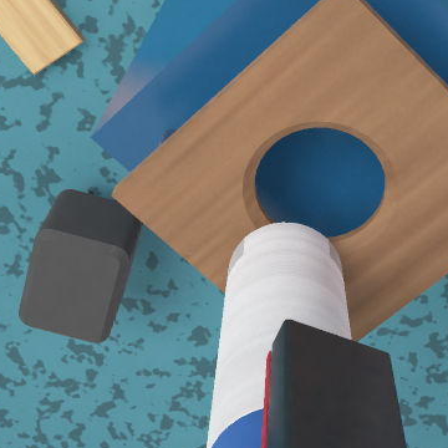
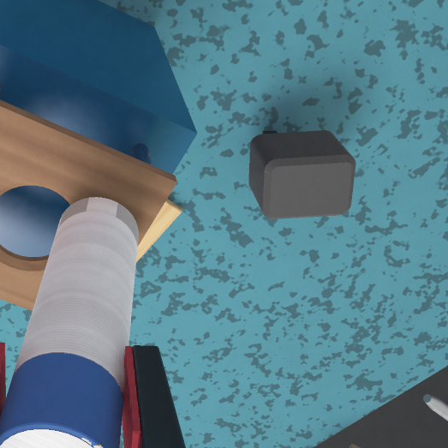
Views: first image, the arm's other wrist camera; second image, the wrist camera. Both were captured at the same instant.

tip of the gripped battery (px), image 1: (285,274)
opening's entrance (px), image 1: (319,191)
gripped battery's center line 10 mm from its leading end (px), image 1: (285,301)
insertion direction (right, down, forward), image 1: [0.03, -0.37, 0.93]
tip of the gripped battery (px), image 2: (98,231)
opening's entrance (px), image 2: (31,228)
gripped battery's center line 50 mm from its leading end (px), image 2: (70,377)
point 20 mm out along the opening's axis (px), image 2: (25,275)
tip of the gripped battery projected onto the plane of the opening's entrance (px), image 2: (98,228)
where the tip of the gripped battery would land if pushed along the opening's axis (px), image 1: (285,269)
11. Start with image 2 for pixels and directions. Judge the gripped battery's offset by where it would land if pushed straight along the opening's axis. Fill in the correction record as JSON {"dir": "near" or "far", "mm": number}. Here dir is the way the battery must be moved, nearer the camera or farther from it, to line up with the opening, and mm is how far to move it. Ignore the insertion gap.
{"dir": "far", "mm": 0.7}
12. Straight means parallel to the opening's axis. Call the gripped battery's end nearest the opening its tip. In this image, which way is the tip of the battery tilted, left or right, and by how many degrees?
Right, 8 degrees
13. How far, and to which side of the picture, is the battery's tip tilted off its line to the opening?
8° to the right
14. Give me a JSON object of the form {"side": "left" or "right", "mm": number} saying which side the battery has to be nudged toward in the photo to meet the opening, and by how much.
{"side": "left", "mm": 17.6}
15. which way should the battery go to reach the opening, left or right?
left
